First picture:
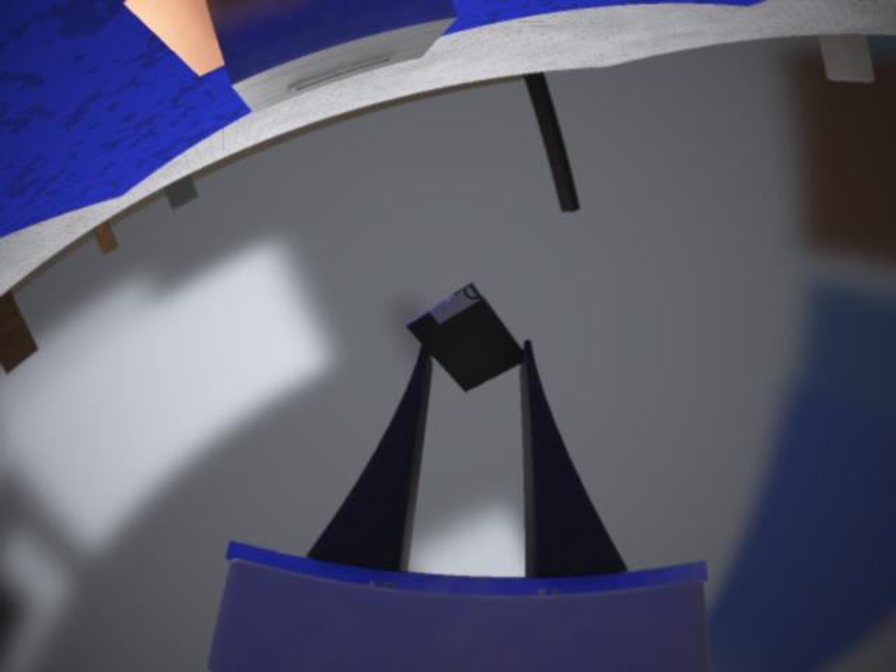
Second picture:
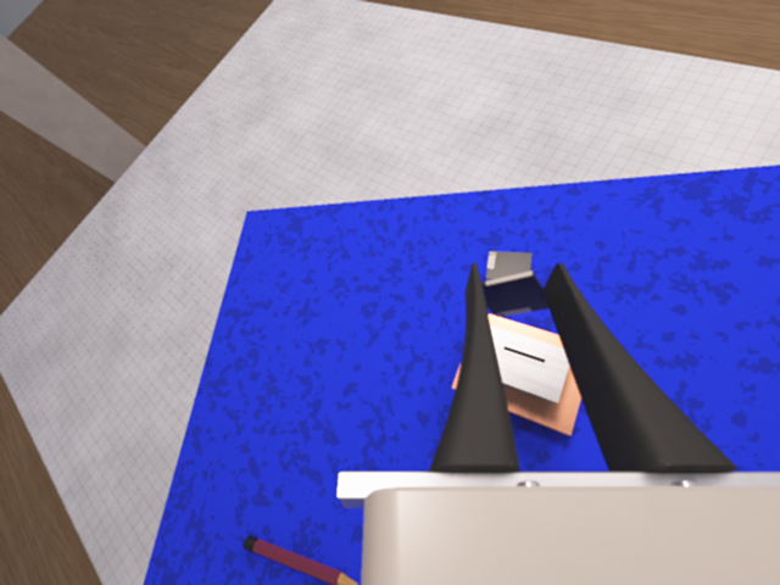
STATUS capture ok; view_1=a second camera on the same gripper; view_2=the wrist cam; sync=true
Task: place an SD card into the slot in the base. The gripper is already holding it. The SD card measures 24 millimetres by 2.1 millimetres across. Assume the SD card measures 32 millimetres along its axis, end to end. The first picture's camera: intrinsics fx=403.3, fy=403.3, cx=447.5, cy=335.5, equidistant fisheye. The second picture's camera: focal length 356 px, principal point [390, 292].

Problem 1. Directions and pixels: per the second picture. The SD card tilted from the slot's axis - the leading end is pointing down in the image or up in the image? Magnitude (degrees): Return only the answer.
6° down
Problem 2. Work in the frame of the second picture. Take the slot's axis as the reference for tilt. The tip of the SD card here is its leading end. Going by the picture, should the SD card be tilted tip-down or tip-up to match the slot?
tip-up
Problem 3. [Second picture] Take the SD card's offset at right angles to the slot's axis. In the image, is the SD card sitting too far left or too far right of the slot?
Left
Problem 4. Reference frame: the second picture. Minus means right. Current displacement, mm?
1.5 mm
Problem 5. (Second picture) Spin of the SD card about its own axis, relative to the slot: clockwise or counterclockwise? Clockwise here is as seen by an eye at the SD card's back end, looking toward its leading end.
counterclockwise
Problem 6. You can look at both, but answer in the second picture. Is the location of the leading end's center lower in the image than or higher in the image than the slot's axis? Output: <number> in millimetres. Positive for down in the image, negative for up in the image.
-6.1
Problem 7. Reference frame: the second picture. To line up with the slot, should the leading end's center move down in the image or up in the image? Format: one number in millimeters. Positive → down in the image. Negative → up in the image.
6.1
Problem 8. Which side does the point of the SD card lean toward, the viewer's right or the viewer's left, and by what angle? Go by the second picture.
The viewer's right, 17°
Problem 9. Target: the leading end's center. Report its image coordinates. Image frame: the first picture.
[438, 304]
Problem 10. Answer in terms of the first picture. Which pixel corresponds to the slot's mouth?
[343, 73]
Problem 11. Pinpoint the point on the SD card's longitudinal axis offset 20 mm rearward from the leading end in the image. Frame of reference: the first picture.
[476, 350]
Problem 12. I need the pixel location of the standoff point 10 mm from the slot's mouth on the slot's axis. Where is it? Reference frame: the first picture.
[355, 108]
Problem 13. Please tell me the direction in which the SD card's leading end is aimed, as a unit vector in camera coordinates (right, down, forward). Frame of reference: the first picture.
[-0.58, -0.69, -0.44]
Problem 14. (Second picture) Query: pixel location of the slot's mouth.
[524, 354]
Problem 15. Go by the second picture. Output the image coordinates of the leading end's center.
[524, 310]
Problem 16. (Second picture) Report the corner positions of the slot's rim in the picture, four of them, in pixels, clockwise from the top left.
[504, 345], [546, 359], [544, 363], [503, 349]
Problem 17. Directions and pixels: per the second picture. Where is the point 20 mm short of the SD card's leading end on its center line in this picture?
[509, 292]
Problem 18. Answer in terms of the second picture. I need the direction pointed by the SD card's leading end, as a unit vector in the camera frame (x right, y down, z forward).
[0.57, 0.39, 0.72]
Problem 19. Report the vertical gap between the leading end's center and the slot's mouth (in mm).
68.9
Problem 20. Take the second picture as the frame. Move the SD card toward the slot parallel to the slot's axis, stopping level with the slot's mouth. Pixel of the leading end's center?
[520, 344]
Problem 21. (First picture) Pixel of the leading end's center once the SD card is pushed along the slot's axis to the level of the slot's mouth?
[356, 73]
